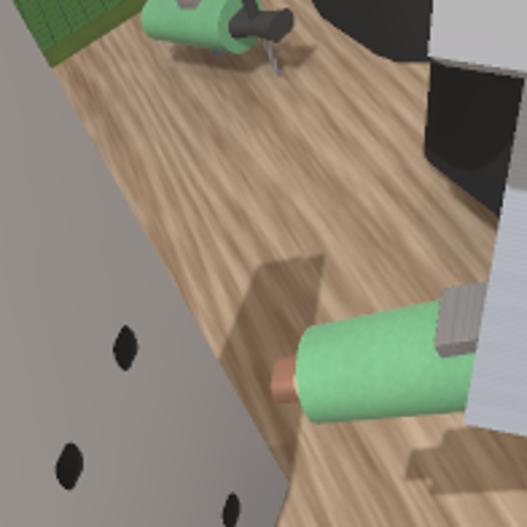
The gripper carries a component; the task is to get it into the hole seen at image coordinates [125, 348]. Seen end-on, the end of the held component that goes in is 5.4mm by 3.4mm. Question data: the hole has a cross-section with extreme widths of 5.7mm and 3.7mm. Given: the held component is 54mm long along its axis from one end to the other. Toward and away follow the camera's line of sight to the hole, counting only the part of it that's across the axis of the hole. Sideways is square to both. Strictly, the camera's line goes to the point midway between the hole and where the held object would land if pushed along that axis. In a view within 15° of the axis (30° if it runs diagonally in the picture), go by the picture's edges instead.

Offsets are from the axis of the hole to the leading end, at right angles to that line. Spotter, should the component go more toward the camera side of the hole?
No
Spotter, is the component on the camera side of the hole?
Yes
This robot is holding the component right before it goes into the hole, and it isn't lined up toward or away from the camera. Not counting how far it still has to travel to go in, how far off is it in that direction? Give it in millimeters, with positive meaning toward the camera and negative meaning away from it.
+4.8 mm
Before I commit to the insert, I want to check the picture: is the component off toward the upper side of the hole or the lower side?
It's off toward the lower side in the picture.
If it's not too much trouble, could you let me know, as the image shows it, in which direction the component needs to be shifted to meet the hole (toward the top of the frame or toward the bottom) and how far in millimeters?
Toward the top of the frame, 6.5 mm
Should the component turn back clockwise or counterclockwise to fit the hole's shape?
clockwise
